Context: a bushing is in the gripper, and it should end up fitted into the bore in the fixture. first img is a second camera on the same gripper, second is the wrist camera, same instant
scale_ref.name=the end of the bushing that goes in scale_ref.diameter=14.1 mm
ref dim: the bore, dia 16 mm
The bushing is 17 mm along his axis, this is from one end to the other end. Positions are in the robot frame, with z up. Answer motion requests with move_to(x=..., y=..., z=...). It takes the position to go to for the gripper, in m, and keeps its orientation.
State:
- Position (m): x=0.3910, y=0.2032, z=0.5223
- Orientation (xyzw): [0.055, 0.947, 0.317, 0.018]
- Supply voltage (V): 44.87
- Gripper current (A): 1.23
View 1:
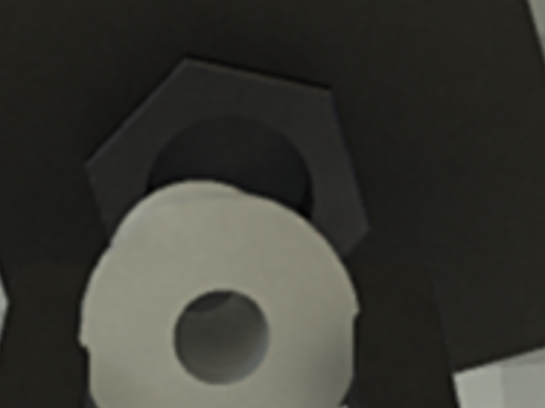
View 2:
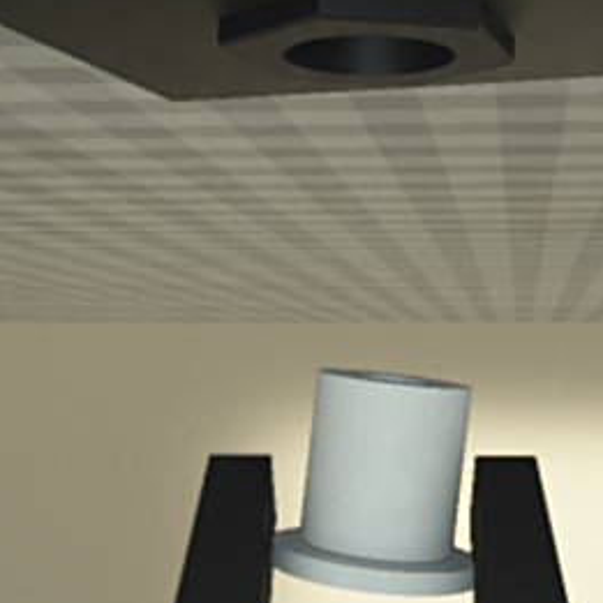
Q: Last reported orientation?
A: [0.055, 0.947, 0.317, 0.018]
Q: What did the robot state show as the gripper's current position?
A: x=0.3910, y=0.2032, z=0.5223
